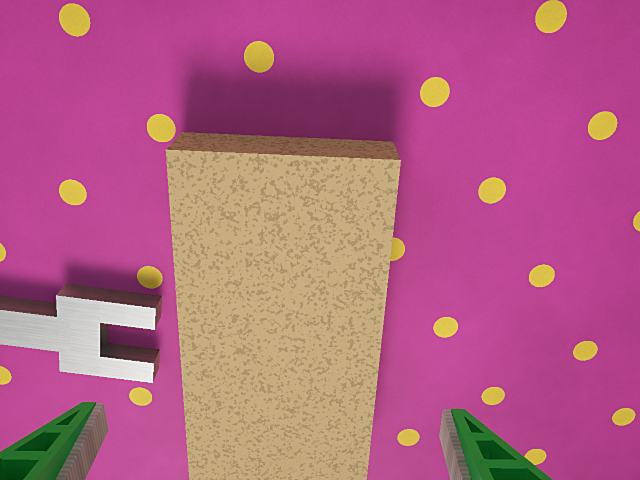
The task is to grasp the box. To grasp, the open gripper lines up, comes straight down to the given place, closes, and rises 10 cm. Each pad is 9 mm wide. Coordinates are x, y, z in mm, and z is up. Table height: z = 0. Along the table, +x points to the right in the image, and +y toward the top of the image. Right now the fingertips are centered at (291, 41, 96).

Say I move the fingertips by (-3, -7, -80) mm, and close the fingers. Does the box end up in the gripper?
Yes.
